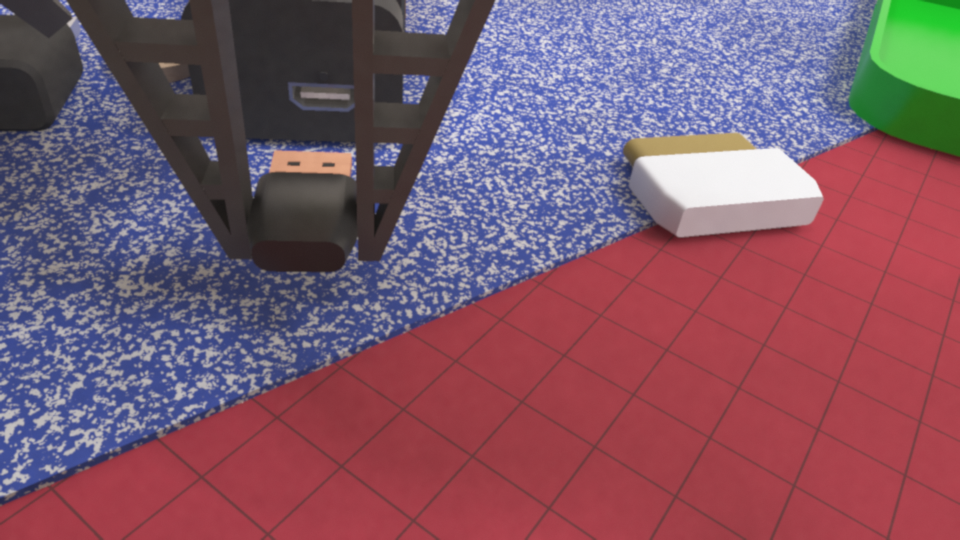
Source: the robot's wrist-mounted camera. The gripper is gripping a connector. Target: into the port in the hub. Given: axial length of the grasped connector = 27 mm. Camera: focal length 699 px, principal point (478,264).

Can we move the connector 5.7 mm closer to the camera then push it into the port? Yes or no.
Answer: No. That move goes the wrong way. Swing the connector's rear end 3.0 degrees closer to the camera, pivoting on its tip. Shift the connector 5.7 mm farther from the camera. Then push it straight in.
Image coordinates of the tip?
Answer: (314,161)
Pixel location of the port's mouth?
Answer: (324,97)
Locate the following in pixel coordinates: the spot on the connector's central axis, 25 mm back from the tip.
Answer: (300,249)
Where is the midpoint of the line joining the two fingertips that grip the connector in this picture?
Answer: (307,248)
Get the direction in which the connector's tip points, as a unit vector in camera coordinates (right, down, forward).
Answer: [-0.08, -0.68, 0.73]
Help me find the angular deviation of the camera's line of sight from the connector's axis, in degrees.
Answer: 34.9 degrees
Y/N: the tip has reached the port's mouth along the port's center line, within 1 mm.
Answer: no
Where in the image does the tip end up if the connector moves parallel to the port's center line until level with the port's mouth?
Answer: (328,75)
